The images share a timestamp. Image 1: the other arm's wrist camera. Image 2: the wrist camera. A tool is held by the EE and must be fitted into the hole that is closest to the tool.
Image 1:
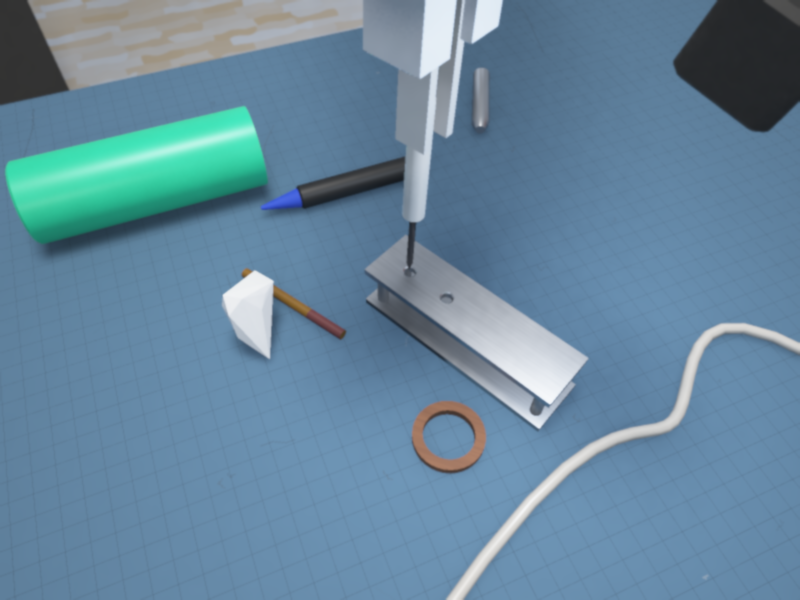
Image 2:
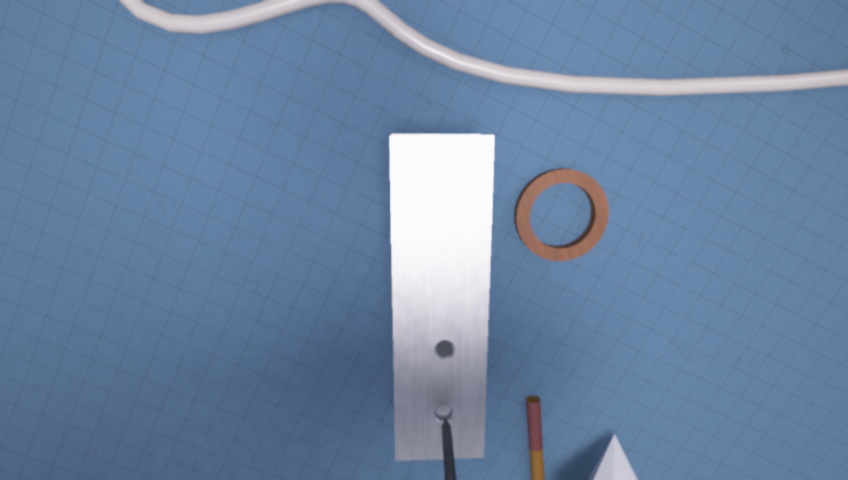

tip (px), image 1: [409, 268]
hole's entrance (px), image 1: [409, 271]
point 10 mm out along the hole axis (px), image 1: [410, 256]
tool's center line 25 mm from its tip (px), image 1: [412, 226]
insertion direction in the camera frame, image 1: [-0.02, 0.59, 0.81]
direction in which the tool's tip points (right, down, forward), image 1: [-0.04, 0.61, 0.79]
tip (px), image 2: [445, 418]
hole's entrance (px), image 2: [444, 414]
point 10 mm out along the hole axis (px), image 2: [447, 435]
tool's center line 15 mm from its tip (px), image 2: [448, 453]
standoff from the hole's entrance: 1.6 mm
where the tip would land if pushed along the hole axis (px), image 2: [444, 415]
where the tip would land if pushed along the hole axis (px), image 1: [408, 271]
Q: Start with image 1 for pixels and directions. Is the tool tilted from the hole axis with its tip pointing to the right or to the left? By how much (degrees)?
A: 1° left
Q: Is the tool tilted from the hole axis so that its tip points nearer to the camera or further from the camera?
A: nearer
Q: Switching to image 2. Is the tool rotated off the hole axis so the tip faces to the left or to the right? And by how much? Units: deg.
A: 2° right
